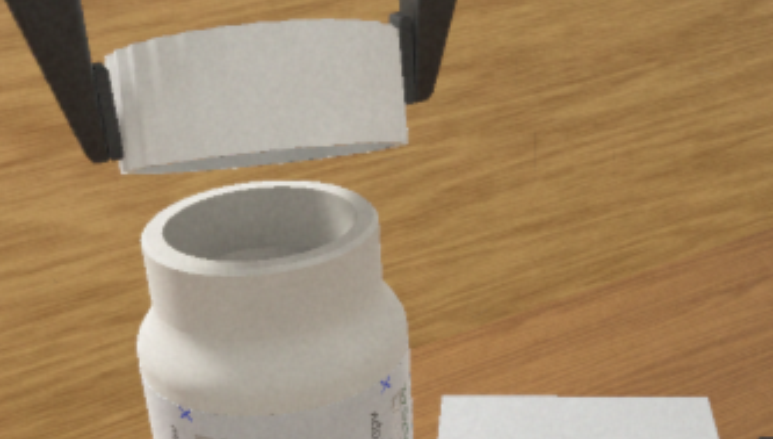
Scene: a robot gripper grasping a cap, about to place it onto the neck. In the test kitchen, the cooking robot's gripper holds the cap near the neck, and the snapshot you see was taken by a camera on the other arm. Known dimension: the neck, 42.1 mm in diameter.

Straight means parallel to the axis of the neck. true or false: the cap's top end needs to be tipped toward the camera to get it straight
true
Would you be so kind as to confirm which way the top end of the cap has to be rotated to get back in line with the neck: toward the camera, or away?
Toward
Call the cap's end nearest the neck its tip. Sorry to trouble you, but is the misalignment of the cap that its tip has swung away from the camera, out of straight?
No
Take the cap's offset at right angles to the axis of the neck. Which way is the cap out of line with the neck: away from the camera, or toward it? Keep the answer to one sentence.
It is out of line toward the camera.
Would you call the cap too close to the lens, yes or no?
Yes
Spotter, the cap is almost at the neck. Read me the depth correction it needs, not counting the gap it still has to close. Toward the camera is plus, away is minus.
-6.8 mm
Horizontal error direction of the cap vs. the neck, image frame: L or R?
R
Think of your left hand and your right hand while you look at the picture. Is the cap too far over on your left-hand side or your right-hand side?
It's too far over on the right-hand side.
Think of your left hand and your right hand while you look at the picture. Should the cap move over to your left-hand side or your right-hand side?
It should move over to the left-hand side.
